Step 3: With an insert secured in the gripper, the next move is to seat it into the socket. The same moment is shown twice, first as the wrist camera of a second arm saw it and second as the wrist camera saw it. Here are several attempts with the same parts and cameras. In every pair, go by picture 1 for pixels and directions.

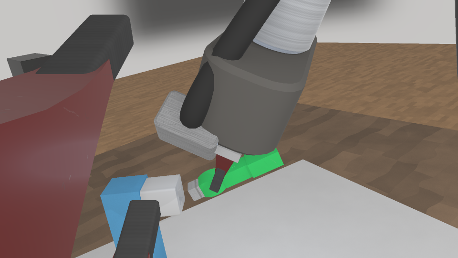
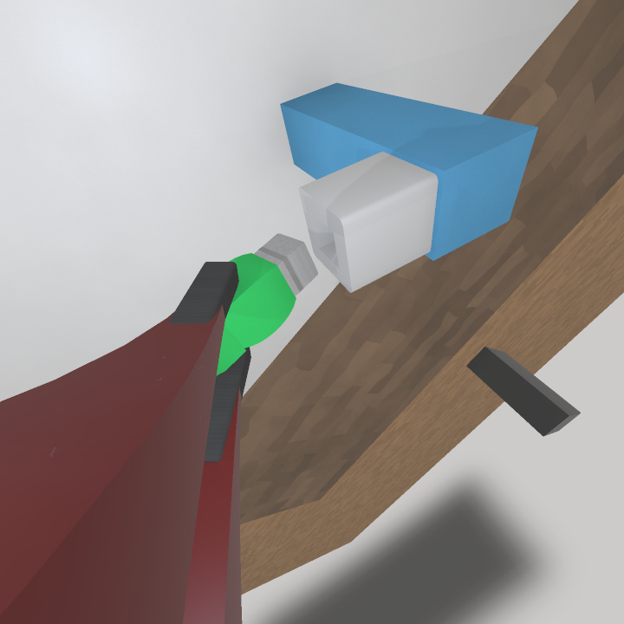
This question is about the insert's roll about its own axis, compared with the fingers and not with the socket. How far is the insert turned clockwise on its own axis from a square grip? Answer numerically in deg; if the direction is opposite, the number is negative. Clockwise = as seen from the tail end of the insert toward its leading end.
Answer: -5
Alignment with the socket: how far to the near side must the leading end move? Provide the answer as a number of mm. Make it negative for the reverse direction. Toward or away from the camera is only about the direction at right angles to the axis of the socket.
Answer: -2
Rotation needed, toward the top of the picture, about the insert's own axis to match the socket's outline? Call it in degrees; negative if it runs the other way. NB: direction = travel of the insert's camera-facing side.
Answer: +6
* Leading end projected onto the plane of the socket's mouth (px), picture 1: (179, 193)

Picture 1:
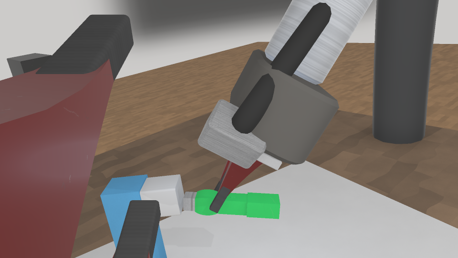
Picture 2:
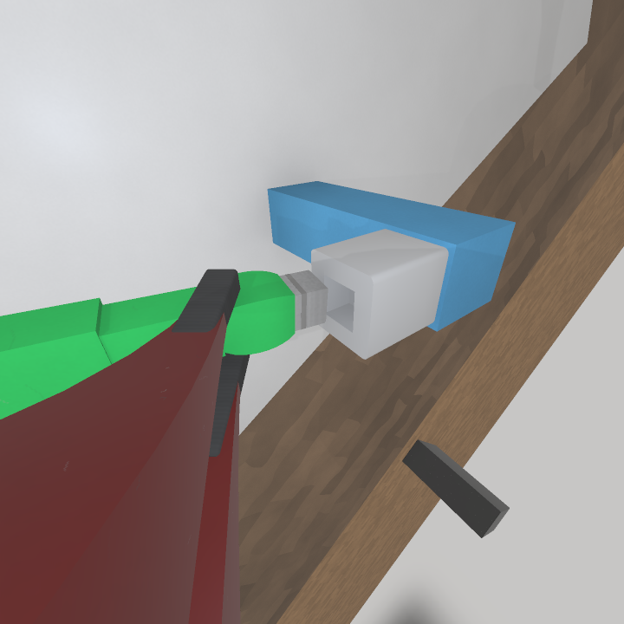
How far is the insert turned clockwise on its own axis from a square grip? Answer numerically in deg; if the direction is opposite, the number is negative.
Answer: 0
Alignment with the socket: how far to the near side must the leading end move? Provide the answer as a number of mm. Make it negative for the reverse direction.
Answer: +3
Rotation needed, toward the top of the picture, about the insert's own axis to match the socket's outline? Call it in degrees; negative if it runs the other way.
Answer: -4
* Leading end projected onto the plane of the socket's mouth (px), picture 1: (181, 201)

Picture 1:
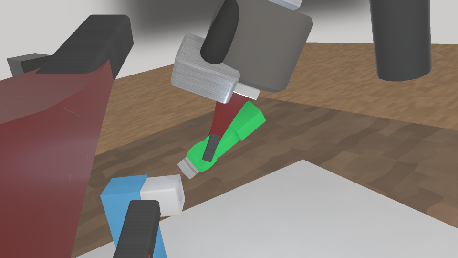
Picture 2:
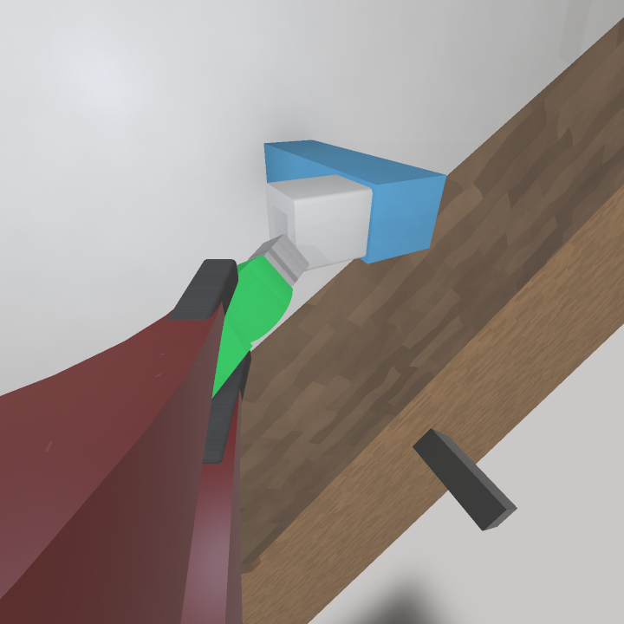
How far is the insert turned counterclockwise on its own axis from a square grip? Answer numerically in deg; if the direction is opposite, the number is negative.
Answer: +32
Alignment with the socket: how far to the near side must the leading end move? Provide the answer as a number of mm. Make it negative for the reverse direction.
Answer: -9
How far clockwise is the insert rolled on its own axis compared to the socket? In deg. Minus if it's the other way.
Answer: -27
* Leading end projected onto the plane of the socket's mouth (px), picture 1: (175, 172)
